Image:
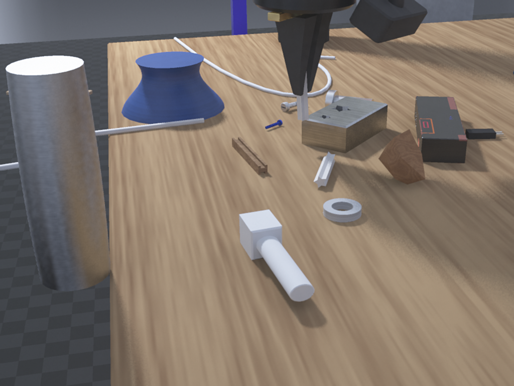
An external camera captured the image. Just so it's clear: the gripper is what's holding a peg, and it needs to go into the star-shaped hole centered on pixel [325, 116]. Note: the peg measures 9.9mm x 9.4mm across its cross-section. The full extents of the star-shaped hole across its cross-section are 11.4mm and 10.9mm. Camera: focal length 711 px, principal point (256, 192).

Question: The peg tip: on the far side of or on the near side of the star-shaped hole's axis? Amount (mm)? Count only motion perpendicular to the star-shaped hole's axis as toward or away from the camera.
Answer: Hard to tell from this view: somewhere between 21 mm to the near side and 9 mm to the near side. I'd look again from closer, or from another side.
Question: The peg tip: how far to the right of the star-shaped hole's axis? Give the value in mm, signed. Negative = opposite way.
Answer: -19
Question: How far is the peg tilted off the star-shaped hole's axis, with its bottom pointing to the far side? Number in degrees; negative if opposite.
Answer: -2
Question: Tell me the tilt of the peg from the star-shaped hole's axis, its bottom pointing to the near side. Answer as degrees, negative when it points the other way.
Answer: 2
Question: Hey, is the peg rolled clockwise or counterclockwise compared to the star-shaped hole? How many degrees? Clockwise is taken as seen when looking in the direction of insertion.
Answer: Can't tell exactly from this view: somewhere between 8° clockwise and 33° counterclockwise. I'd look again from closer, or from another side.
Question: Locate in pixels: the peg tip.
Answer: (303, 119)
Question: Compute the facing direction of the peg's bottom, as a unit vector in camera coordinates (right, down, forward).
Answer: [0.08, 0.92, 0.38]
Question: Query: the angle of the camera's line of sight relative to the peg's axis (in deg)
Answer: 73°
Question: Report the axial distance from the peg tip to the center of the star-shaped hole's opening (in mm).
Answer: 3 mm
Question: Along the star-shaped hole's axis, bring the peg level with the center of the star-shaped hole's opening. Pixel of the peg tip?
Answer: (303, 122)
